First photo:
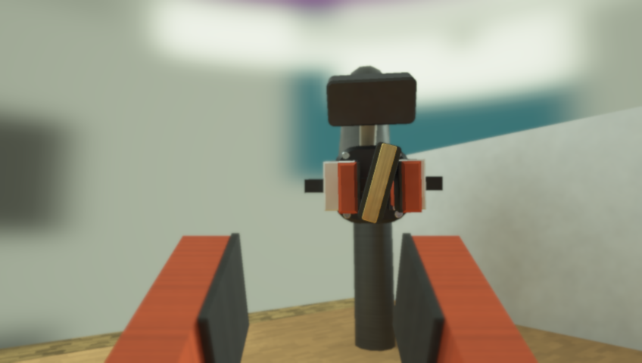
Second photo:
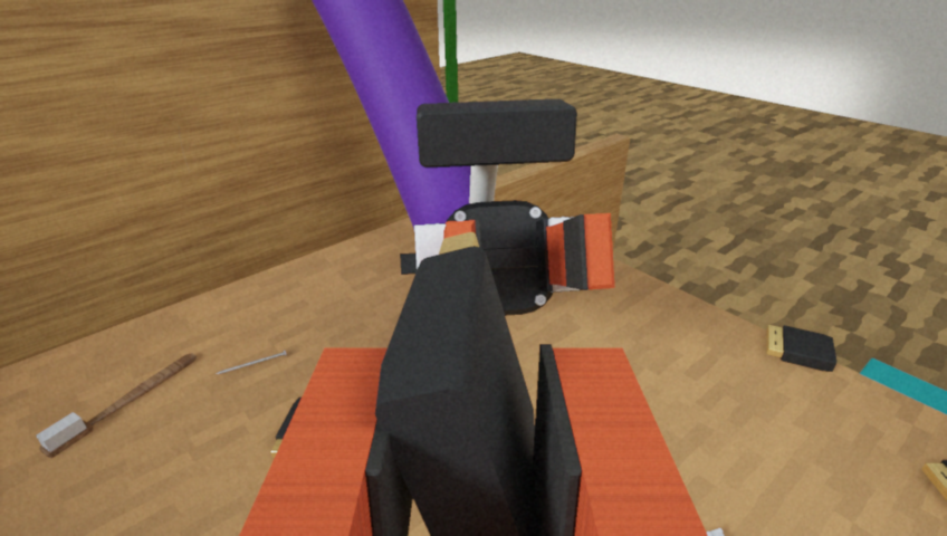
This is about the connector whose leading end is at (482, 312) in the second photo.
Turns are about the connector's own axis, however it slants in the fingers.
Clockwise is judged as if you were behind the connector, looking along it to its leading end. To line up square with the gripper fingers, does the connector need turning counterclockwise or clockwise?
clockwise
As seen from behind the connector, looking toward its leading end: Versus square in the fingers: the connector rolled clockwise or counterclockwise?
counterclockwise
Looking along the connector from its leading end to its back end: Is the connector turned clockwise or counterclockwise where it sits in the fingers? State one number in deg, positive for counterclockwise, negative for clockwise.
-16.4
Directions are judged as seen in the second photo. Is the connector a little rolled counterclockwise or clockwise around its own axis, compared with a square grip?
counterclockwise
